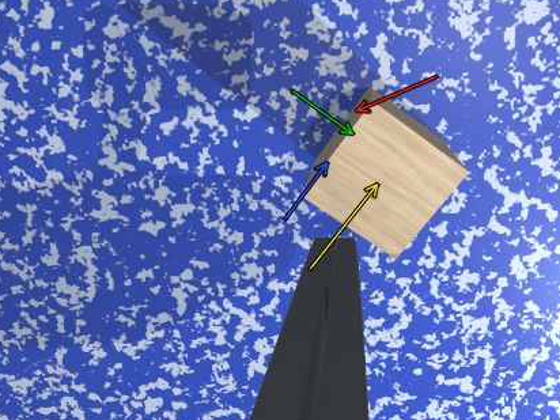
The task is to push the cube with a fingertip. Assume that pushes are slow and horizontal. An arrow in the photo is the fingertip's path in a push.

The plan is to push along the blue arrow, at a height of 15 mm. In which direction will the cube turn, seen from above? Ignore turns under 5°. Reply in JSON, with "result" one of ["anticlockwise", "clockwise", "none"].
{"result": "clockwise"}

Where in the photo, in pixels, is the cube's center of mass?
(381, 164)

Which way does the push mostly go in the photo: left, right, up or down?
up

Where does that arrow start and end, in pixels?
From (284, 219) to (326, 163)
